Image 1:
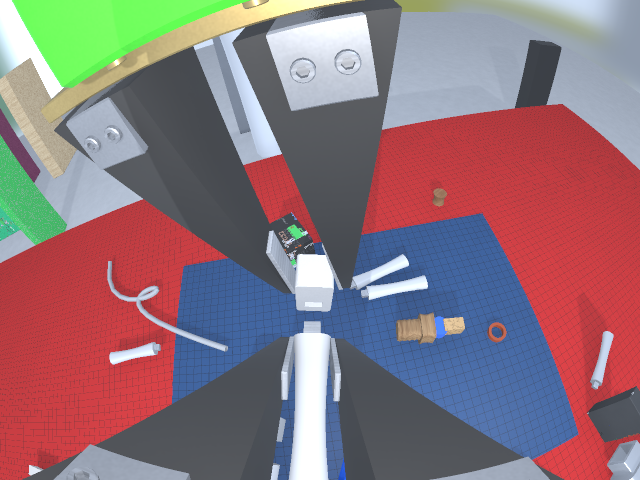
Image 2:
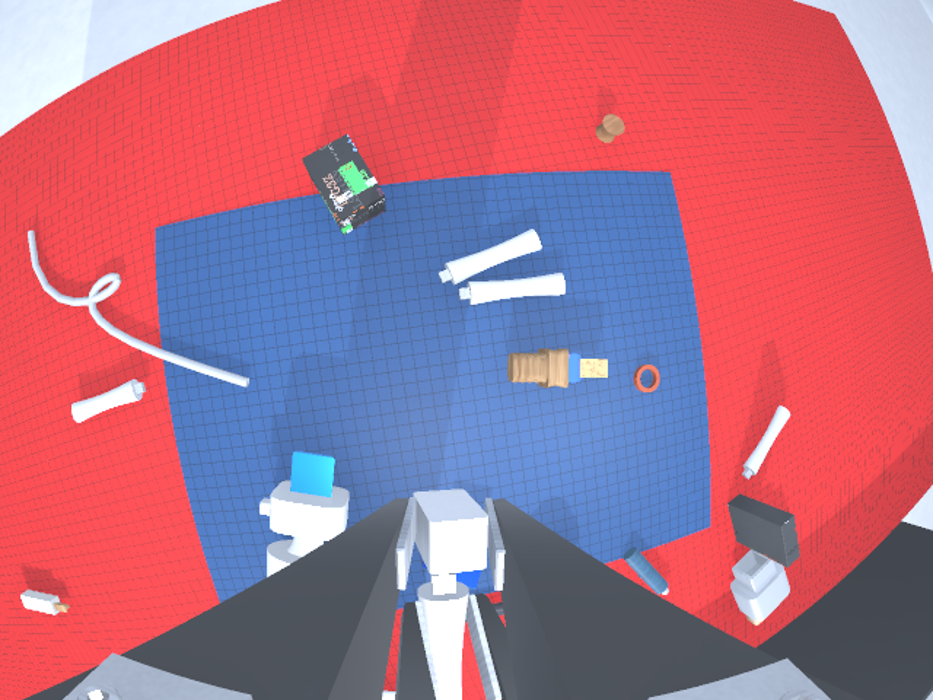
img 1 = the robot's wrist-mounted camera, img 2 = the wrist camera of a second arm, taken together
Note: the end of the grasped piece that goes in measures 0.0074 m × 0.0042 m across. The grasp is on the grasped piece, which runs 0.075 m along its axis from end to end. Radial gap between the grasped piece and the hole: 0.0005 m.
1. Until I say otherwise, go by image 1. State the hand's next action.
Twist the grasped piece 4° clockwise, as seen from its back end. Then slide it straight in.
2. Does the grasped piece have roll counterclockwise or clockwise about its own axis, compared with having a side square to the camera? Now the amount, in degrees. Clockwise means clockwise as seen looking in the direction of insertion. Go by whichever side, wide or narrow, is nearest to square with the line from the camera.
Can't tell exactly from this view: somewhere between 16° clockwise and 13° counterclockwise. A closer look or another angle would help.
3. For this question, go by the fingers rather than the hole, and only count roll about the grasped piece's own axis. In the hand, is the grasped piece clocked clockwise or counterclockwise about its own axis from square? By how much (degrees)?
Hard to tell from this view: somewhere between 12° clockwise and 17° counterclockwise. A closer look or another angle would help.
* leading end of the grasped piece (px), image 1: (312, 323)
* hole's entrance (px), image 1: (313, 304)
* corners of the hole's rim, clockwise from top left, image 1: (304, 301), (322, 302), (321, 307), (304, 306)
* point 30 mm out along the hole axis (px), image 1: (311, 367)
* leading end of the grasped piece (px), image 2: (443, 572)
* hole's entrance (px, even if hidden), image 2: (443, 546)
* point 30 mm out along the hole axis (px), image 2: (443, 624)
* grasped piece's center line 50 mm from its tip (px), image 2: (443, 686)
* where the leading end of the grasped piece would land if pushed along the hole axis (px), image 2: (443, 546)
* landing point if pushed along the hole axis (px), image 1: (313, 304)
